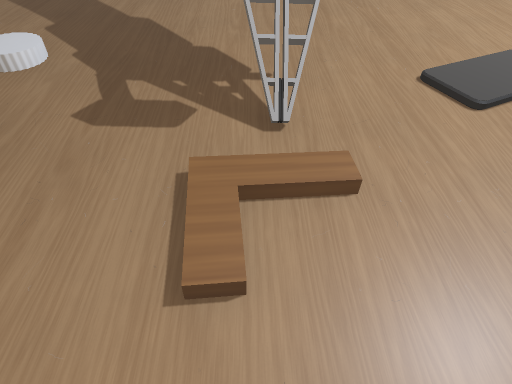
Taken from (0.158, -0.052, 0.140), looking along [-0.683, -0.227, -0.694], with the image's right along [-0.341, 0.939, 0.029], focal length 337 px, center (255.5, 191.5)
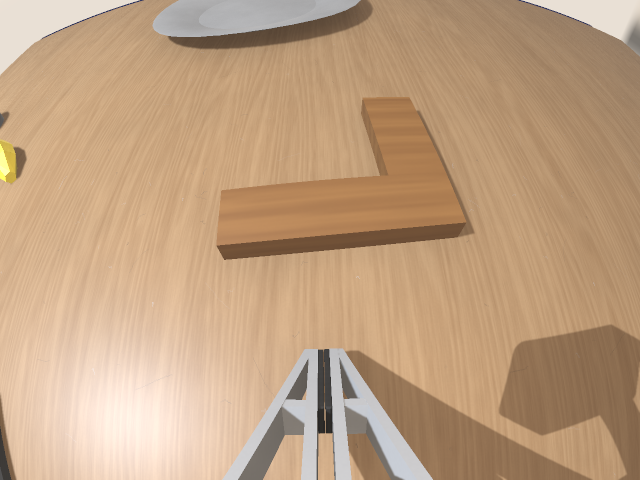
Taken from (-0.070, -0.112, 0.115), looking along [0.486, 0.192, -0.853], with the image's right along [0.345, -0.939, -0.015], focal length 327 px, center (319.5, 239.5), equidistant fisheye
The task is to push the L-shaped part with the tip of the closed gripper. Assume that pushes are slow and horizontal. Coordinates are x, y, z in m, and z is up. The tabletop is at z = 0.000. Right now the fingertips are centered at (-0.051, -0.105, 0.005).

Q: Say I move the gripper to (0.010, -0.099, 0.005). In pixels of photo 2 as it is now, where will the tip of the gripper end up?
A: (360, 214)

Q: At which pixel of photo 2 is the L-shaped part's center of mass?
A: (366, 180)

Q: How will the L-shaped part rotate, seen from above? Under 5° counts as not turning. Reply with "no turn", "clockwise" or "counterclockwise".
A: no turn

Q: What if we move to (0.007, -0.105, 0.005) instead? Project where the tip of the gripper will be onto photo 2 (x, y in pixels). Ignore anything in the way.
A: (372, 224)
